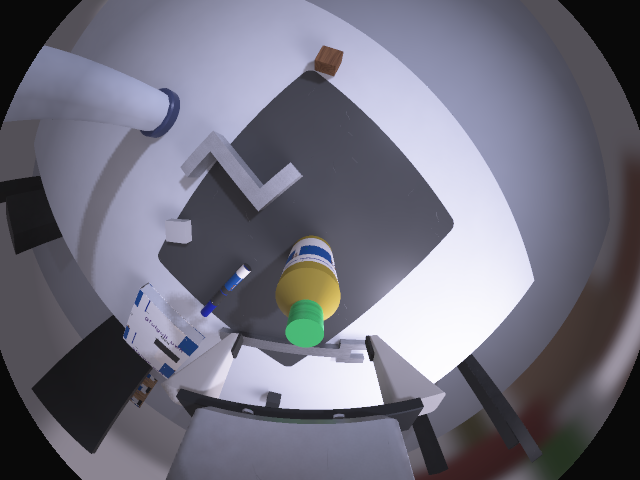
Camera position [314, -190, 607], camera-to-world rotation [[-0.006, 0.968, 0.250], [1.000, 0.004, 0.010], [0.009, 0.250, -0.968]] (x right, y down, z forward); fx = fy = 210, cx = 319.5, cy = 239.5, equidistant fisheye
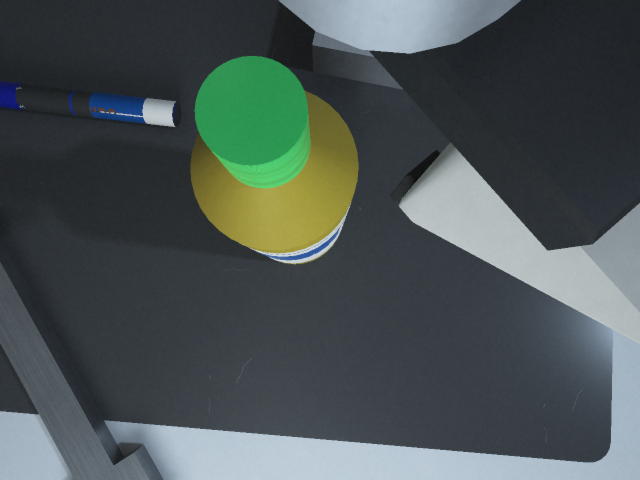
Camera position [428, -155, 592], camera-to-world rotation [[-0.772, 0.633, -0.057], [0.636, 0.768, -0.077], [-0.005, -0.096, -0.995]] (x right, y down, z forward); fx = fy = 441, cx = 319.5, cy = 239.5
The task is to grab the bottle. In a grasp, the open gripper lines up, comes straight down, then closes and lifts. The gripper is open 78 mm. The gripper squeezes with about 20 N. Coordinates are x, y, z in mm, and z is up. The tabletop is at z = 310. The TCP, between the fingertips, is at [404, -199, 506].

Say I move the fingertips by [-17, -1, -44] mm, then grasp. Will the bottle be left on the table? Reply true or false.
true
